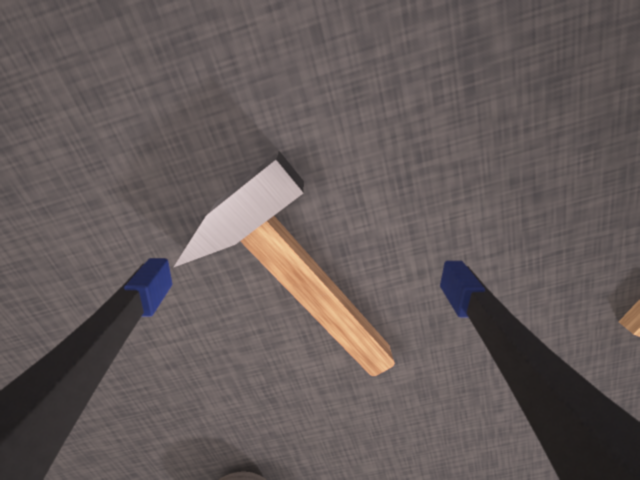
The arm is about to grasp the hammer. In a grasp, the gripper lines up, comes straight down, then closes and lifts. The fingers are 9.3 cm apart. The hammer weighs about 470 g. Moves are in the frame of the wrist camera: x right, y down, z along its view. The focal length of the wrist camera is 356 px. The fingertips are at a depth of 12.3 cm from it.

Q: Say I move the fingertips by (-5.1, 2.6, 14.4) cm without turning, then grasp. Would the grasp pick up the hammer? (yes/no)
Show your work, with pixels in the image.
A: Open fingertips: (183, 289) and (308, 289)
Their height above the table: 1.2 cm
Way in: a finger hits the hammer at (316, 300).
Answer: no

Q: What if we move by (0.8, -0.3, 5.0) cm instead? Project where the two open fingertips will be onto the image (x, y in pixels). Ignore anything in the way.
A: (231, 255) and (422, 257)

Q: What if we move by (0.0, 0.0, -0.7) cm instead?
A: (161, 273) and (448, 275)

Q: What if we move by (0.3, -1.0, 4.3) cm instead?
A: (217, 240) and (417, 242)

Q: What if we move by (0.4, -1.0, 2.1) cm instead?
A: (203, 243) and (434, 245)
